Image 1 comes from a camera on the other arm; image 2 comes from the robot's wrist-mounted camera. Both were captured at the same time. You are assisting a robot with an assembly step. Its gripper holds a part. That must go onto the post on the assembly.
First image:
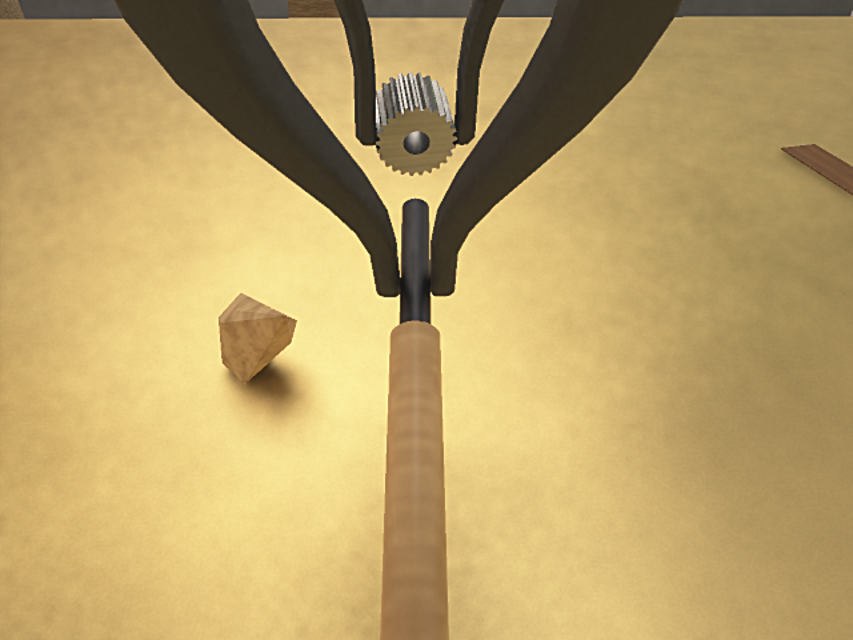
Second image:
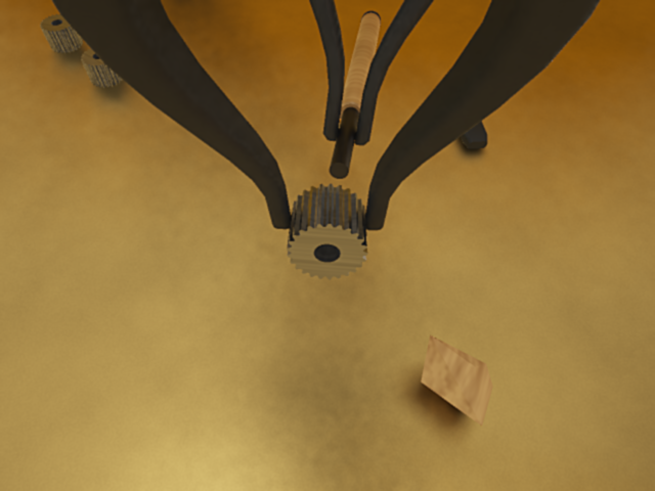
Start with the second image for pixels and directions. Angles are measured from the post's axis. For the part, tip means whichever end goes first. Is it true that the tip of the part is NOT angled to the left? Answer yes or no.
no
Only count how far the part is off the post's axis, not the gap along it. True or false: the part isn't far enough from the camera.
True
